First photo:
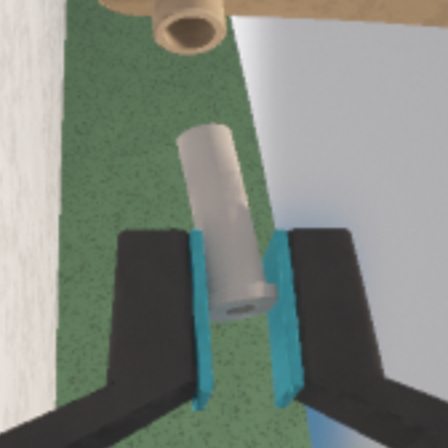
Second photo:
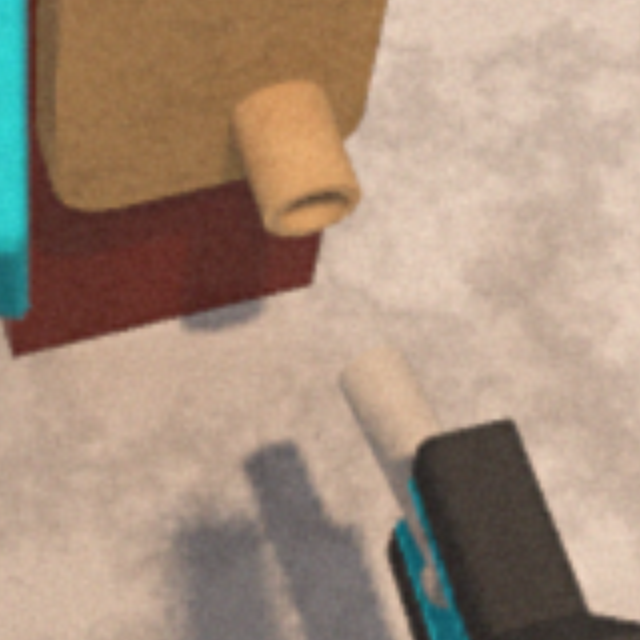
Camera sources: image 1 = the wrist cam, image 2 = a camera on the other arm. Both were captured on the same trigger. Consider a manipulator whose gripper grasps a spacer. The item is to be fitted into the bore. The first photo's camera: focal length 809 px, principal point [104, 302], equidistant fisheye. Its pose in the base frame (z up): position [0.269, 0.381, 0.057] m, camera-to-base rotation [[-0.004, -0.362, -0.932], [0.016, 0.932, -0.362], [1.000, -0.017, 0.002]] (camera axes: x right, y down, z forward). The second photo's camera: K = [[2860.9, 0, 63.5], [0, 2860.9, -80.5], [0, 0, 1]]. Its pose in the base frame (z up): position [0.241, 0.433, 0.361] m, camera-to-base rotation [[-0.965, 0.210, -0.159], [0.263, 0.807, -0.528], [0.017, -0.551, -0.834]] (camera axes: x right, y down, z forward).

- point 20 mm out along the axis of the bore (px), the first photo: [199, 135]
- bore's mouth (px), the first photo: [190, 33]
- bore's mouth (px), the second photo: [314, 211]
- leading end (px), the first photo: [203, 137]
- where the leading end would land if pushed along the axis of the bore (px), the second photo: [314, 209]
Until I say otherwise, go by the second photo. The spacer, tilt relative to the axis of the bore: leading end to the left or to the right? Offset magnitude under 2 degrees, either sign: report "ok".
left
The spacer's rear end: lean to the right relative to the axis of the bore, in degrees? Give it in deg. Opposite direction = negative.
6
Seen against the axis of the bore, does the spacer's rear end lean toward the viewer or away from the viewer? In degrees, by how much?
6 degrees toward
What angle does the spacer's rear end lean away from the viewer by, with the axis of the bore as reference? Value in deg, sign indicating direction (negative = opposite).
-6
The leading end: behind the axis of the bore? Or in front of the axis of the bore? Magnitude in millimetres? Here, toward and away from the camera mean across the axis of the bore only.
0.6 mm in front
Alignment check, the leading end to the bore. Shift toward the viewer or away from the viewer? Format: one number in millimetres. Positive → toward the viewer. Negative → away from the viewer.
-0.6
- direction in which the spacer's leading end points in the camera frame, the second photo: [-0.34, -0.71, 0.62]
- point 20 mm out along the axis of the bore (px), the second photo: [370, 368]
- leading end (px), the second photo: [371, 368]
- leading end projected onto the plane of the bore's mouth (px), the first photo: [193, 33]
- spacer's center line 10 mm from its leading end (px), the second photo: [409, 443]
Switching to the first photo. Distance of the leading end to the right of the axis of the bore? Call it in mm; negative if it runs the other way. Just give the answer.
0.6
